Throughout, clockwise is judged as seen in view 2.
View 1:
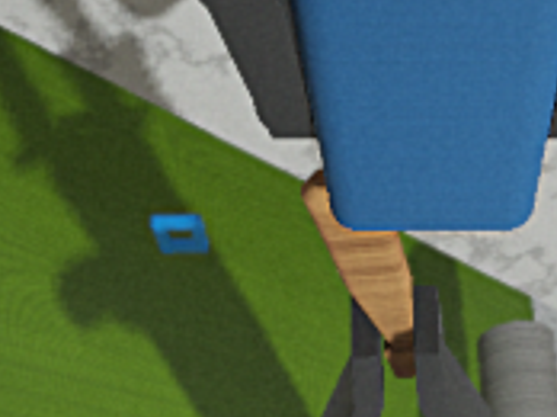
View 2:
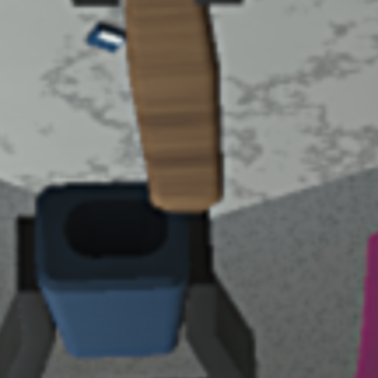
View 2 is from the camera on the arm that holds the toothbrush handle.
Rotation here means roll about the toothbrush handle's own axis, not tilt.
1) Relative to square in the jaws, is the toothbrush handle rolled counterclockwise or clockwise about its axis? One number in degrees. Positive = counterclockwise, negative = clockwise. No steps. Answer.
0
